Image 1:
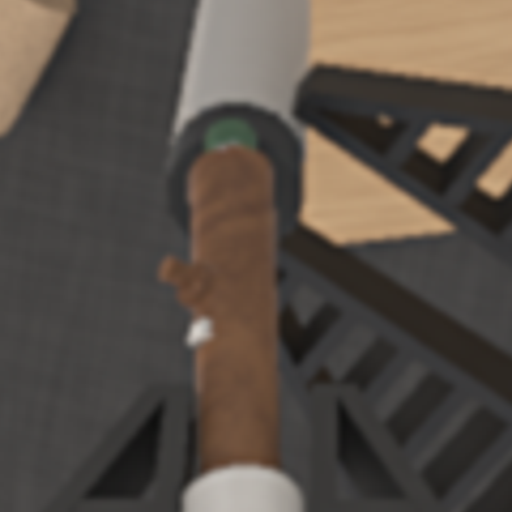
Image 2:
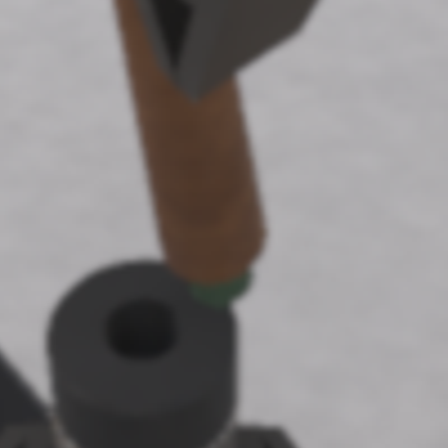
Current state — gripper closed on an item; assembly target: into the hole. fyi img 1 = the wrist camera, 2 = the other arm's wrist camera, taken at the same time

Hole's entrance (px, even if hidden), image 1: (234, 197)
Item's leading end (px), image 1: (230, 138)
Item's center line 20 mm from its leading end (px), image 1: (235, 301)
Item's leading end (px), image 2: (221, 278)
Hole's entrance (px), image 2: (142, 329)
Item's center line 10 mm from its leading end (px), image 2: (205, 195)
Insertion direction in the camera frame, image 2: [0.00, 0.79, 0.61]
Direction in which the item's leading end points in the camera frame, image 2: [0.10, 0.68, 0.73]
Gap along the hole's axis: 0.6 mm
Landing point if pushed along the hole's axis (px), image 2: (221, 283)
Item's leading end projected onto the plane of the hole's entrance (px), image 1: (230, 135)
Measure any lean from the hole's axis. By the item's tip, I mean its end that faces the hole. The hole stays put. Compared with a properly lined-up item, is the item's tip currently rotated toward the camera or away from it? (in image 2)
The tip is rotated 9° away from the camera.
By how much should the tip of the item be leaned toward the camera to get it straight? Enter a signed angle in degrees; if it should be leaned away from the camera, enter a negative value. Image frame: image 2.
9°
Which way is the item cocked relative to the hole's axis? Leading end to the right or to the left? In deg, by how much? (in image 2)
6° right
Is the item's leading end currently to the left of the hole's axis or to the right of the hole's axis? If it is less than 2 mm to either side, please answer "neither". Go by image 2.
Right
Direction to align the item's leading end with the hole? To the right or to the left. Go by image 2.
Left
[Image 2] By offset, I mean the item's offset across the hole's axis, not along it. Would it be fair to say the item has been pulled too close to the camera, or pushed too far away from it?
pushed
